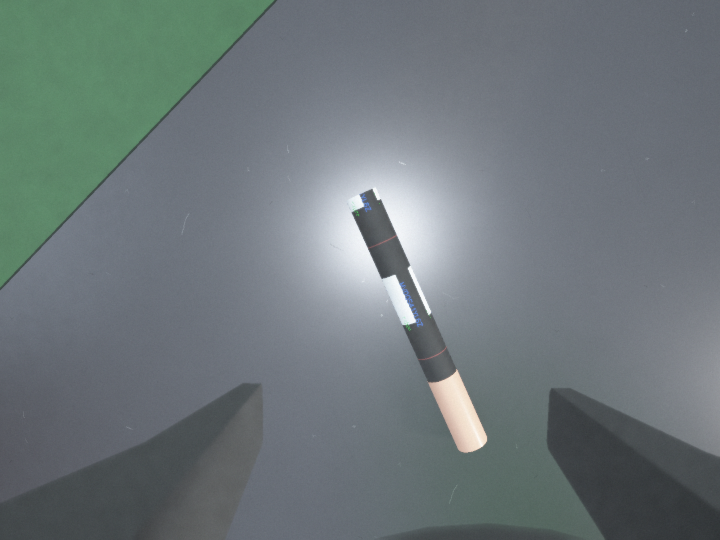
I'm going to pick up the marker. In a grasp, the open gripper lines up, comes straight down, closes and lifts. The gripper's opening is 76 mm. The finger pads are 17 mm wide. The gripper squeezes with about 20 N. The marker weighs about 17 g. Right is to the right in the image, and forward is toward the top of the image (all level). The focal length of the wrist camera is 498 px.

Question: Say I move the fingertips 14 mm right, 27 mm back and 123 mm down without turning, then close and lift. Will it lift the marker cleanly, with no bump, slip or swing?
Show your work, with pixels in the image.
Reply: Open fingertips: [340, 367] and [487, 369]
Their height above the table: 4 mm
Way in: clear.
The fingers overlap it by 12 mm from their tips.
Width at the pads: 22 mm
Once gripped, the pads press on it head-on.
Weight: about 17 g
Center of mass: [418, 322], 28 mm horizontally from the middle of where it's gripped
The pads can hold that.
Answer: Yes.

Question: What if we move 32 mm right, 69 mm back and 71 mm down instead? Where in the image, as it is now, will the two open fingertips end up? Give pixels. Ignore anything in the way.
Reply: [376, 501] and [556, 504]

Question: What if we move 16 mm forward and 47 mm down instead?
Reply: [289, 317] and [503, 320]
